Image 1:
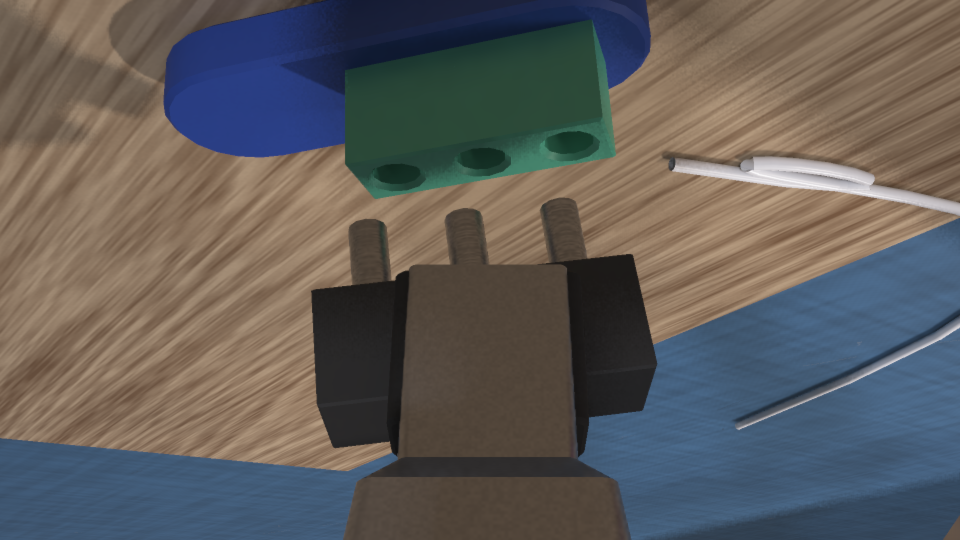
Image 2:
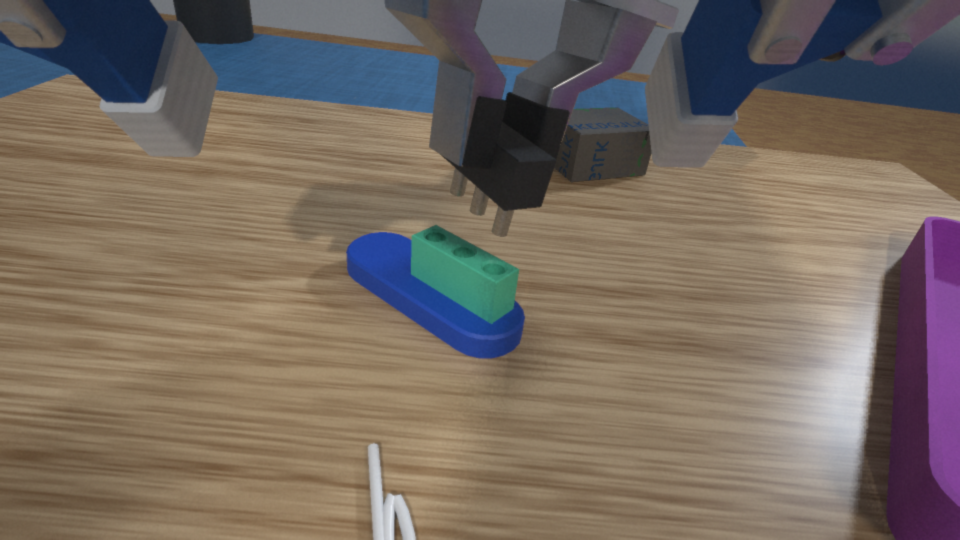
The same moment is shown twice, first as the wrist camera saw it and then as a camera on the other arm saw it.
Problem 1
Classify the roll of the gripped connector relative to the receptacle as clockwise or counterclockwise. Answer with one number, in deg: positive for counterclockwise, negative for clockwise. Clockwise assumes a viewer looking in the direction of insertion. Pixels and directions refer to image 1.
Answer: -15.7

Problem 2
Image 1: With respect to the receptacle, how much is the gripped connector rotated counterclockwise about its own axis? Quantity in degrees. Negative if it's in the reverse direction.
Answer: -15.7

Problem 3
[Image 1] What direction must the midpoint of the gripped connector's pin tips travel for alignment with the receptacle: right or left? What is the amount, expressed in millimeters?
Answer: 3 mm right

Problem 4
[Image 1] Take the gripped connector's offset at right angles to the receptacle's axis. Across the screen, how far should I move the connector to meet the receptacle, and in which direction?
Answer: 3 mm to the right

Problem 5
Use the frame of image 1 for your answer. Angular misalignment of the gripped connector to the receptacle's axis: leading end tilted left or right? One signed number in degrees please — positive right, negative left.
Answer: -4.2

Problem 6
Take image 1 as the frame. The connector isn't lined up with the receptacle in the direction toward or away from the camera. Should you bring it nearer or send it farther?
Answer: Farther

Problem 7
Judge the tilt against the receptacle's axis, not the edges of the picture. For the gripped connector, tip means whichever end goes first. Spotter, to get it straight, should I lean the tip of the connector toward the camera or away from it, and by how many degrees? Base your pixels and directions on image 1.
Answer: Toward the camera, 6.8°

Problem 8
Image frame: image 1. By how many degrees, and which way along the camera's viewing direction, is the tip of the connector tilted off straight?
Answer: 6.8° away from the camera

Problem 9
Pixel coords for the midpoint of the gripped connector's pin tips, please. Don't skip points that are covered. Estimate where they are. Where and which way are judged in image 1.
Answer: [463, 218]

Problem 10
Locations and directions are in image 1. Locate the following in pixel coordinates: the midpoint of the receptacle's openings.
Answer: [481, 162]

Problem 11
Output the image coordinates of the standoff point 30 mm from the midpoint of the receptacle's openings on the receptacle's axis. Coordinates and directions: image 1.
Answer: [494, 378]

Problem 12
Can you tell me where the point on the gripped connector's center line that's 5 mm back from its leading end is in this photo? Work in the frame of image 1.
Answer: [468, 252]

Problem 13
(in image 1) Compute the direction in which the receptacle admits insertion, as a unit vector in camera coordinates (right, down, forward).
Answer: [-0.05, -0.92, 0.39]

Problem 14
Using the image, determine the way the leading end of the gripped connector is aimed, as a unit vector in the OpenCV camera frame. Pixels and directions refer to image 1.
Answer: [-0.13, -0.86, 0.50]

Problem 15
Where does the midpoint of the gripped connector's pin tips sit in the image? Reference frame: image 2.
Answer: [477, 211]

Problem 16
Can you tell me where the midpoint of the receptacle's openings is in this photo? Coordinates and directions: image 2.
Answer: [463, 250]

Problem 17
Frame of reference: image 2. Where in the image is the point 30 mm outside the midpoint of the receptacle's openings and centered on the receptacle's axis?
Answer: [471, 157]

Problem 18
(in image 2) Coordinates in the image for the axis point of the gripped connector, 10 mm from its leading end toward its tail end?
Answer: [484, 182]

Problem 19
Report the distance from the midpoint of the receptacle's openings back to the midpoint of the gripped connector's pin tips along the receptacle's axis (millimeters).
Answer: 11

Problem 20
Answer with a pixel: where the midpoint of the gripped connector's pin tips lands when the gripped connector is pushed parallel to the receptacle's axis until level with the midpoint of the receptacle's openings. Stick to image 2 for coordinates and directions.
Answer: [474, 242]

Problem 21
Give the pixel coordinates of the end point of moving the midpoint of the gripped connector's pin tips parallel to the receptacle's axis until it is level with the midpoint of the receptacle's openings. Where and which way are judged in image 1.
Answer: [459, 142]
